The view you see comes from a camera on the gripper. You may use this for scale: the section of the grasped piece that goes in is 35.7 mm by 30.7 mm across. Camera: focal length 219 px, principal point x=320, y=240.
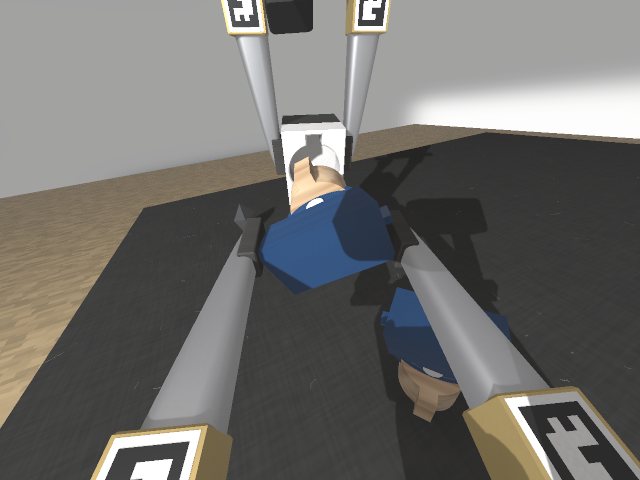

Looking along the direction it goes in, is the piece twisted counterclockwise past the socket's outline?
Yes.

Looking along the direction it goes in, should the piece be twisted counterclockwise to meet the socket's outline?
No.

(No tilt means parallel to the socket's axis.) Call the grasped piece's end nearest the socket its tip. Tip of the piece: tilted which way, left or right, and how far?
2° to the right

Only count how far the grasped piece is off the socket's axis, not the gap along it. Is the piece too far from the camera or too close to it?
Too far from the camera, by 3.0 mm.

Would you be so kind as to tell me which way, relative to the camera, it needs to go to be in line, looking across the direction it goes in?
Toward the camera

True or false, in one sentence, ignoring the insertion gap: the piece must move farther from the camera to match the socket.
False, it must not move farther from the camera.
